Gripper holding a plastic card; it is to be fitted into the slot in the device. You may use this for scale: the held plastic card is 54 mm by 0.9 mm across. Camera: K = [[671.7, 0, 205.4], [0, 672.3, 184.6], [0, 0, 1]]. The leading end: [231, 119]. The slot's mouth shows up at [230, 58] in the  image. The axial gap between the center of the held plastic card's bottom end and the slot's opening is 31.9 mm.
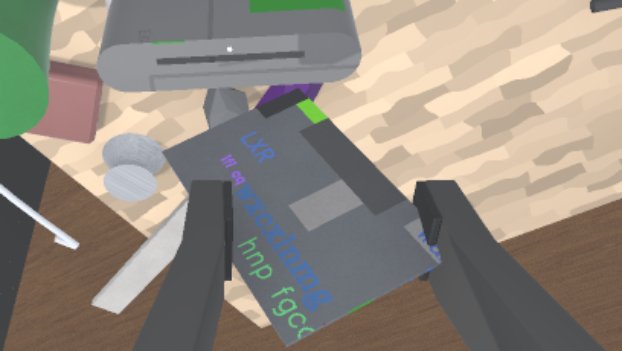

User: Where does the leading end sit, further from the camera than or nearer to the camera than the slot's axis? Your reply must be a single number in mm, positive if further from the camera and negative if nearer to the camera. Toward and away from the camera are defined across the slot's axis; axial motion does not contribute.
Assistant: 3

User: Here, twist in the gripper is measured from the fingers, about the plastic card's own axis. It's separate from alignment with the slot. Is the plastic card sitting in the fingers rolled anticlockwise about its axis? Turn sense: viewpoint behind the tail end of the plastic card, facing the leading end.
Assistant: Yes

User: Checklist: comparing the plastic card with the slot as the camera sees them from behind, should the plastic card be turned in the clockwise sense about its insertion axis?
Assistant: Yes

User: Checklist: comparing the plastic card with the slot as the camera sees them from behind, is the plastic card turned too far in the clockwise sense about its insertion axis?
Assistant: No

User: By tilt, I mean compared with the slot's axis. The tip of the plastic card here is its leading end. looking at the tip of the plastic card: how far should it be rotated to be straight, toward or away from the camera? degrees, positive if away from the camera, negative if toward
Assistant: -3°

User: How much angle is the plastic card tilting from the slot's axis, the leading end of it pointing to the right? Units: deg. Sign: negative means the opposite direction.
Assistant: -26

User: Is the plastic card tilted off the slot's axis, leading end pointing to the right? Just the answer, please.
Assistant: No
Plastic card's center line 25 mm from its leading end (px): [265, 161]
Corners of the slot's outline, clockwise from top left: [156, 58], [304, 50], [304, 57], [157, 65]
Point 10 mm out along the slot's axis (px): [230, 74]
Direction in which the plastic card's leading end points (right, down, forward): [-0.42, -0.62, 0.67]
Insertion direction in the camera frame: [0.02, -0.73, 0.69]
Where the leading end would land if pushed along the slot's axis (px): [231, 64]
